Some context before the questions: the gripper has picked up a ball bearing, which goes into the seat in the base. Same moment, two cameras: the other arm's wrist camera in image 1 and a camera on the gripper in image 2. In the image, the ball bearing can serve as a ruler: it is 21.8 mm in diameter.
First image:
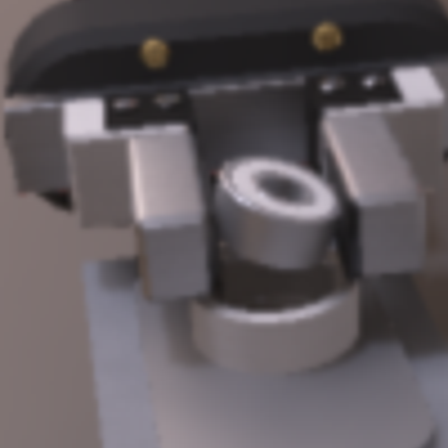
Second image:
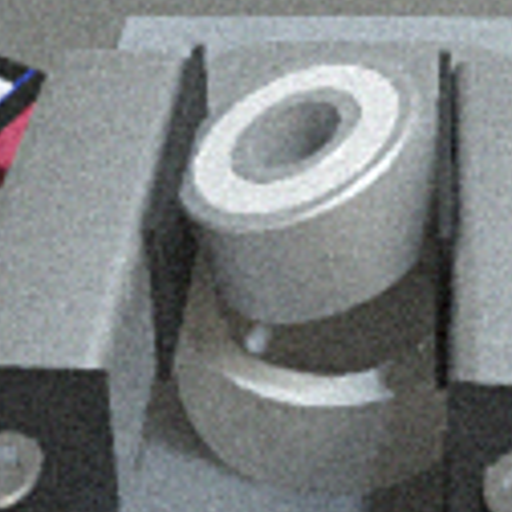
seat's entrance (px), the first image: [272, 279]
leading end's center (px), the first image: [268, 233]
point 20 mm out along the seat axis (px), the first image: [265, 175]
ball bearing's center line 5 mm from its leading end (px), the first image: [276, 209]
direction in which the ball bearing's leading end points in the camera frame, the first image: [-0.28, 0.82, 0.50]
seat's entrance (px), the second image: [334, 259]
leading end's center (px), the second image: [330, 221]
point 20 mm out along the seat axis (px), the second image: [332, 79]
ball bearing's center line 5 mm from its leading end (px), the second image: [311, 174]
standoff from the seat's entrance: 7 mm
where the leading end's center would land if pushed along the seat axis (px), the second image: [331, 286]
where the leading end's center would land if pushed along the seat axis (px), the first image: [270, 271]
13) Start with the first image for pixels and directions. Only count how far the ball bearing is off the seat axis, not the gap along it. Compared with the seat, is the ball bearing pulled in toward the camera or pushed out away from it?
Pushed out
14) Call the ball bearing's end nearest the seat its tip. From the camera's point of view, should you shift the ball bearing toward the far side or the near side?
The near side
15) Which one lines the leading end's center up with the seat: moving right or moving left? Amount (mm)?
0 mm
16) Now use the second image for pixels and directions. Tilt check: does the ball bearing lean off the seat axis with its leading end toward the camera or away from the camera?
toward
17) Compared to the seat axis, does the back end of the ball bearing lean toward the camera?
no
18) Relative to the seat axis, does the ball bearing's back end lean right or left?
left
